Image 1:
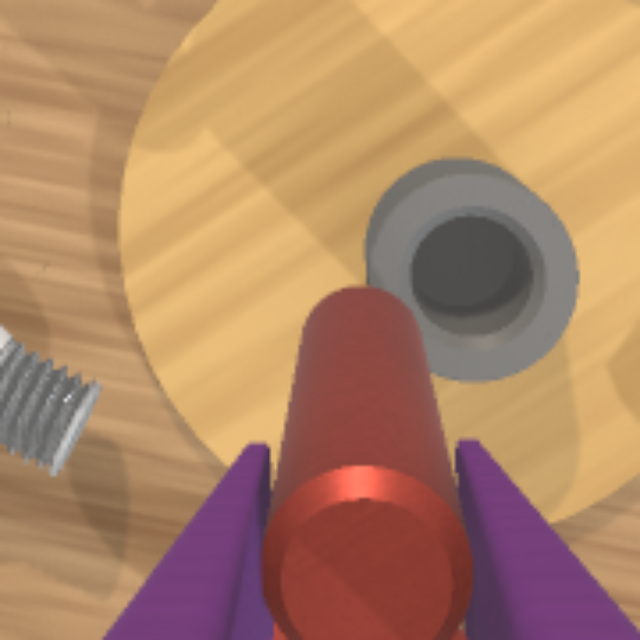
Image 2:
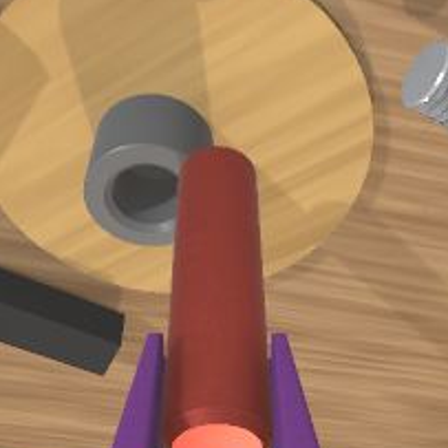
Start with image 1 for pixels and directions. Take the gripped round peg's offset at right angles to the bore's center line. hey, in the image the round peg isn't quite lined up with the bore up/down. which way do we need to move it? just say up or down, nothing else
up
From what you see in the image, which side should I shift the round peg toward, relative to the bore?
The right
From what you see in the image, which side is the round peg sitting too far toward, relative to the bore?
The left
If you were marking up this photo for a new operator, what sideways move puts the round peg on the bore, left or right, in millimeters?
Right, 16.7 mm
